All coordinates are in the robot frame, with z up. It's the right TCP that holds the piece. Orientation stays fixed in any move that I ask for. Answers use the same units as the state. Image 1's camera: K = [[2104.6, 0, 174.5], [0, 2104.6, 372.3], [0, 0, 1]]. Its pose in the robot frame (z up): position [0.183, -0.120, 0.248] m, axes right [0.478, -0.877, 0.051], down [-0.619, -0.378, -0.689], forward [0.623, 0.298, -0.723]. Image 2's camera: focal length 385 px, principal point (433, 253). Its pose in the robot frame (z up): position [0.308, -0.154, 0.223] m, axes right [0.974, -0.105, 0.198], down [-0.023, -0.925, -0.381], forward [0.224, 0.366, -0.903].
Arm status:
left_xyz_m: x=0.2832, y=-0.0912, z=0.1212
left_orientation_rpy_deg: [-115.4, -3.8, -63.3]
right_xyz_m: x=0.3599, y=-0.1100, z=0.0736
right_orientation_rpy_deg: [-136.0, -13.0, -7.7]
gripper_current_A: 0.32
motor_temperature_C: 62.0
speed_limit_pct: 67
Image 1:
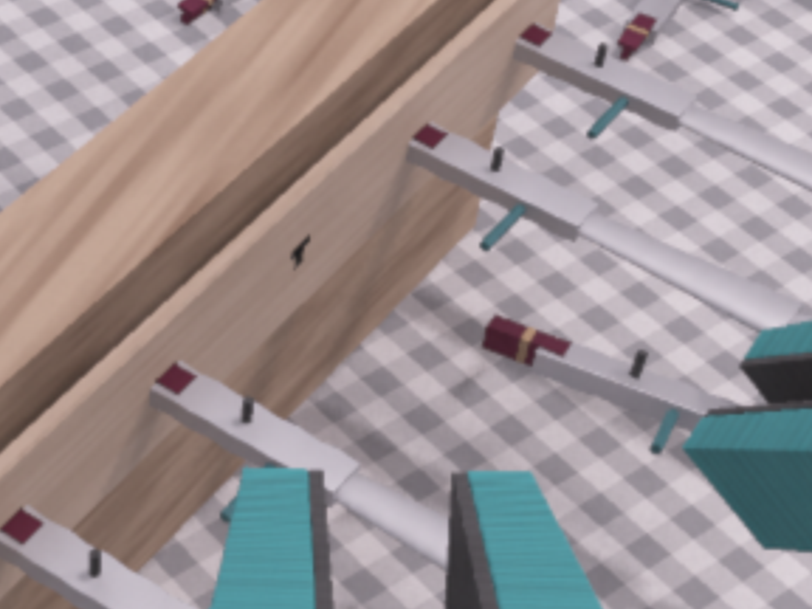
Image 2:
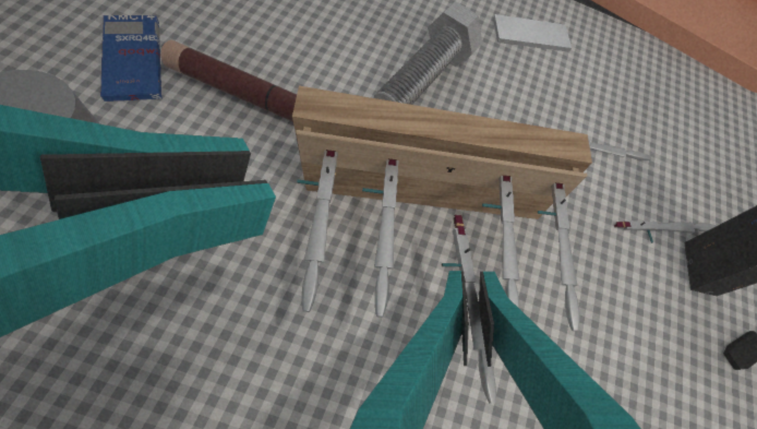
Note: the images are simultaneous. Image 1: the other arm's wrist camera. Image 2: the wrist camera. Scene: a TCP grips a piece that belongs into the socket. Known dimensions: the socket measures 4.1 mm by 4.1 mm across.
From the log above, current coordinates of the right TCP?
x=0.3599, y=-0.1100, z=0.0736
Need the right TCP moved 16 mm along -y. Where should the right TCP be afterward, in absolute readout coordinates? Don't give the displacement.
x=0.3599, y=-0.1260, z=0.0736
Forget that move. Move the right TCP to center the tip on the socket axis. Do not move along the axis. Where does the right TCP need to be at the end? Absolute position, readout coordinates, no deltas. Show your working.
Now at x=0.3599, y=-0.1100, z=0.0736
Move by x=-0.0030, y=0.0004, z=0.0002
x: 0.3599 - 0.0030 = 0.3569
y: -0.1100 + 0.0004 = -0.1096
z: 0.0736 + 0.0002 = 0.0738
=> x=0.3569, y=-0.1096, z=0.0738
